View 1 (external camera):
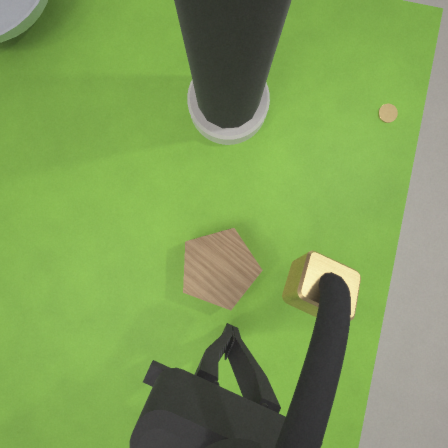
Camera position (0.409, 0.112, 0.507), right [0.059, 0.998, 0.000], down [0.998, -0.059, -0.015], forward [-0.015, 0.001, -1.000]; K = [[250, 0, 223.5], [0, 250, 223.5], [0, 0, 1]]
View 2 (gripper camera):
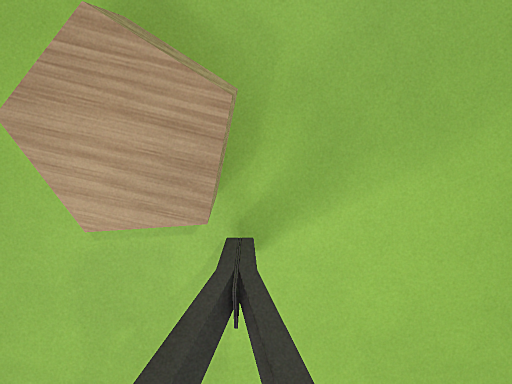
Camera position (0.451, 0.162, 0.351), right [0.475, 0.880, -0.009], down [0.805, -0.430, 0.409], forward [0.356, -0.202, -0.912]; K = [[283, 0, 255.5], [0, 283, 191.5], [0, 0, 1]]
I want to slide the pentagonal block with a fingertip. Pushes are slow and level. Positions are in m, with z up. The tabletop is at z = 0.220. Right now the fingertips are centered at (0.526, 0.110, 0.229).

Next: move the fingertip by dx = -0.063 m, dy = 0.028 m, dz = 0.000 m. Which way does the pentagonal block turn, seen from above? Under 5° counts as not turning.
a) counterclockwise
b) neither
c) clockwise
a
